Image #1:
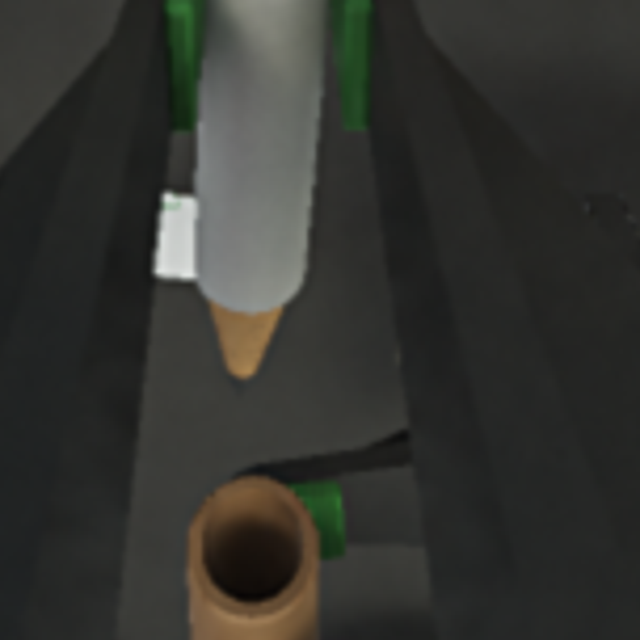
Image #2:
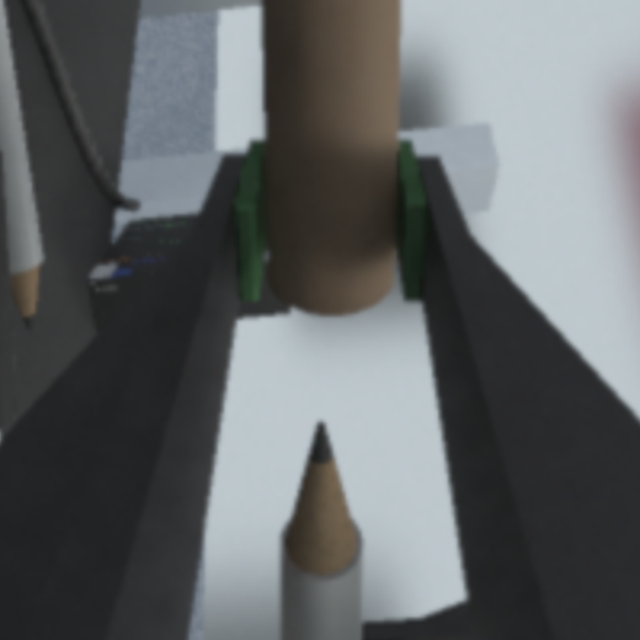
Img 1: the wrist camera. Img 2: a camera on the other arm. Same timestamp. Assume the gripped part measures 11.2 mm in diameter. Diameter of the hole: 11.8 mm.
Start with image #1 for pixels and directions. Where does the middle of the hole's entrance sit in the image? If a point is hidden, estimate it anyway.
(252, 543)

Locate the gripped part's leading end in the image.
(239, 392)

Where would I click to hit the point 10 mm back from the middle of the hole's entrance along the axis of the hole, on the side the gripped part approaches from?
(251, 483)

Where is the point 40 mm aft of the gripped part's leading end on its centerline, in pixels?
(261, 81)

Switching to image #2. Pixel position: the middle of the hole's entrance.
(330, 277)

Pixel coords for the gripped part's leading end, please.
(321, 424)

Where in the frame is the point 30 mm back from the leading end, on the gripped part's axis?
(321, 615)

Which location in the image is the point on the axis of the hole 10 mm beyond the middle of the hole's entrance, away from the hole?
(330, 348)

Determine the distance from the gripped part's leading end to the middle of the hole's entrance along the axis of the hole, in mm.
22.3 mm

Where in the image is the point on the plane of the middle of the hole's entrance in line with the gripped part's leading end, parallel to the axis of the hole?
(320, 272)

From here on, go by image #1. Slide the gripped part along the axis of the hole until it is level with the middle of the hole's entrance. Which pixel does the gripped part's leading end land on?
(243, 531)

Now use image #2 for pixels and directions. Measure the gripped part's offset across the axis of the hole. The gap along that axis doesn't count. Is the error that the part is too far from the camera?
Yes

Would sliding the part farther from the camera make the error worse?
Yes

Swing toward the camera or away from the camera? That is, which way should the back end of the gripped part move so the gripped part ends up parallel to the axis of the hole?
away

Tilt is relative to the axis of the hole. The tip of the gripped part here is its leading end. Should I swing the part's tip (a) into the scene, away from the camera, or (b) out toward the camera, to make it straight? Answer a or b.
b

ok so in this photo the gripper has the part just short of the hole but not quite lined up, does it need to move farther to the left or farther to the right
farther to the right

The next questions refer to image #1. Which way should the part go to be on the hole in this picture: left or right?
right
